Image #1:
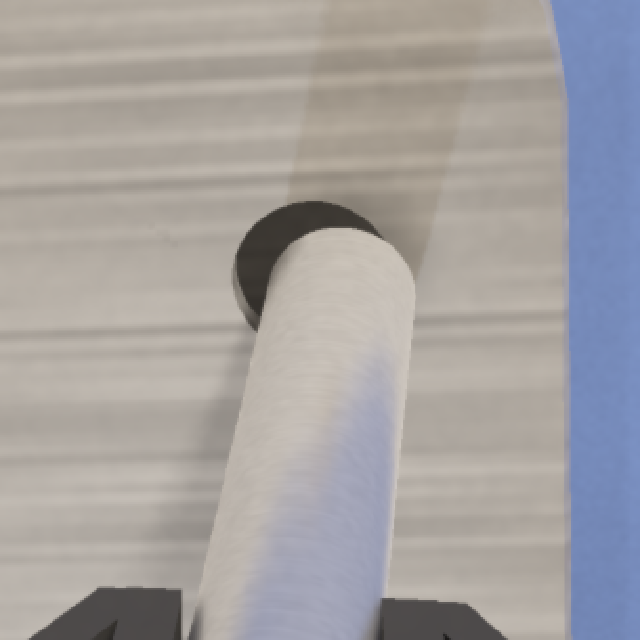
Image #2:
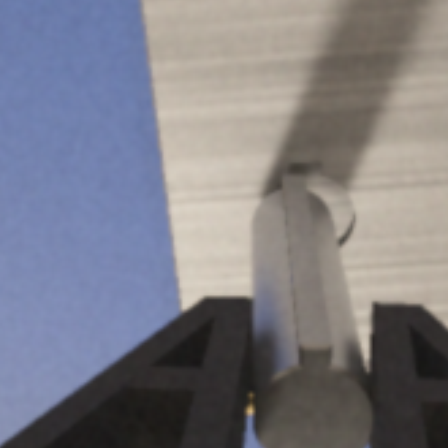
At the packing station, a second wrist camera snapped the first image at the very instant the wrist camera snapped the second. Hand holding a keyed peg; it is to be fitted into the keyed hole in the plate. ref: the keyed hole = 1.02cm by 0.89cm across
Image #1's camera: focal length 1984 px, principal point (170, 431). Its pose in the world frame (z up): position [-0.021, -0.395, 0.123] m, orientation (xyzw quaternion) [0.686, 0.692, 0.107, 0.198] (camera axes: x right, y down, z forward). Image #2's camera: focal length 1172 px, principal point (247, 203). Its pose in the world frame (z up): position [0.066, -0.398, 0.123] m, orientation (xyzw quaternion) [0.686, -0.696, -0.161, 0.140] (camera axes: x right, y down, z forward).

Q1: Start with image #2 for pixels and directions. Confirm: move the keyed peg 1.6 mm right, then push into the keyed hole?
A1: No. Tilt the keyed peg's back end 7° away from the camera, pivoting on its tip. Twist it 5° counterclockwise, as seen from its back end. Then make that move, and slide it straight in.
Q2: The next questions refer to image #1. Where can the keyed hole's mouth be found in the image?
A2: (313, 279)
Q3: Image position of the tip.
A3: (341, 291)
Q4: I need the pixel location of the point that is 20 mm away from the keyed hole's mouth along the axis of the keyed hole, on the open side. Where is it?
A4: (286, 434)
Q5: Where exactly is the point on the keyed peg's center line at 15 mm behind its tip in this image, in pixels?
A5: (317, 443)
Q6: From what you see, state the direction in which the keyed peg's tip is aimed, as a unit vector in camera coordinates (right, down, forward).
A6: [0.15, -0.53, 0.83]
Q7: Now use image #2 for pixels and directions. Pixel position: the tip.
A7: (292, 226)
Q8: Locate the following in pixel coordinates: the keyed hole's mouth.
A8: (309, 217)
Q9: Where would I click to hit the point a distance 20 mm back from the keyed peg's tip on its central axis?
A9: (301, 306)
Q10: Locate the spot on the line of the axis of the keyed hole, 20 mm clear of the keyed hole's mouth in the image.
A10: (314, 323)
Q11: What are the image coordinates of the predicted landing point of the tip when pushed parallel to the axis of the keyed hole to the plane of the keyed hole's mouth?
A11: (292, 218)
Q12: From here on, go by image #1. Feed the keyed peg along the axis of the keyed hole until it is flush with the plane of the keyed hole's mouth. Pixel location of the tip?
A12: (343, 279)
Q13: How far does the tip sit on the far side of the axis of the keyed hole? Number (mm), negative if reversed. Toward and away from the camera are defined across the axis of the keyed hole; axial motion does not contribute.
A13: -0.3
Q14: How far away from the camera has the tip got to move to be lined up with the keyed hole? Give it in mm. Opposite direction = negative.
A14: 0.3
